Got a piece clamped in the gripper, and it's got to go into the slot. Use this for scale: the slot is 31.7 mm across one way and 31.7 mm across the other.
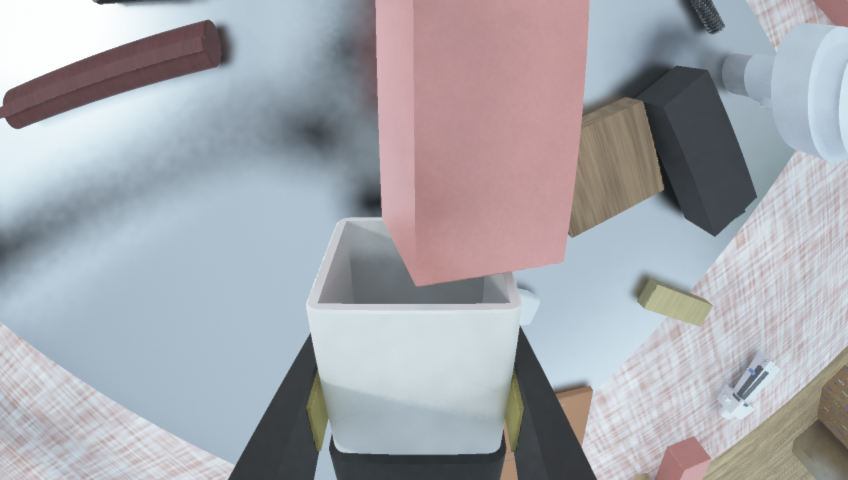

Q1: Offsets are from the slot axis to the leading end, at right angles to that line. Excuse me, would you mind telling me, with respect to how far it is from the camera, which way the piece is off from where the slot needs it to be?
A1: Too far from the camera
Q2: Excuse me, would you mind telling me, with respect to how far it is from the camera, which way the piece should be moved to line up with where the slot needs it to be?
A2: Nearer the camera
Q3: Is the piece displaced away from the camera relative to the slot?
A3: Yes
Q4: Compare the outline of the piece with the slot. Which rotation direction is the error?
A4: Counterclockwise
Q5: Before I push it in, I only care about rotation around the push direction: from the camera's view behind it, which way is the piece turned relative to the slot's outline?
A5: Counterclockwise
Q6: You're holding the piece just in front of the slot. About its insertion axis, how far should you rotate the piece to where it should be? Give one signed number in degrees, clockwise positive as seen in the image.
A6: +16.2°
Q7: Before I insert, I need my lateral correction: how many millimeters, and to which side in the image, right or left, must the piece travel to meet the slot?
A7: 9.6 mm, left
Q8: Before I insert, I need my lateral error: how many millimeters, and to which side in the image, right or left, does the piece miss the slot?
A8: 9.6 mm, right
